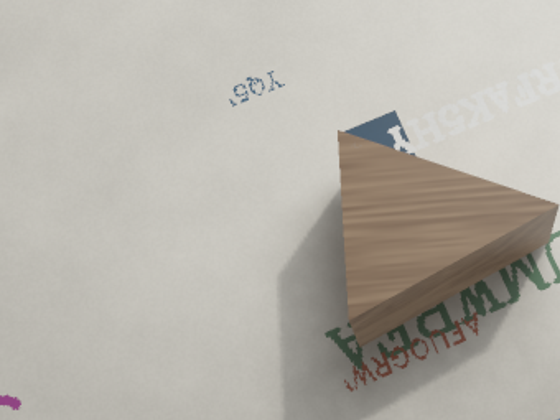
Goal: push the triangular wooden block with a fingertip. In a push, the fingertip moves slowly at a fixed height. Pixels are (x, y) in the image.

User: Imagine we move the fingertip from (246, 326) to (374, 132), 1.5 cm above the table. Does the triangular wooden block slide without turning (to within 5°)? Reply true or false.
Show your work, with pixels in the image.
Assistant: In the image, it goes mostly up.
The center of mass is at (417, 236).
The push's line passes left of the center of mass.
Pushing up, left of the center of mass, turns it clockwise.
Answer: false
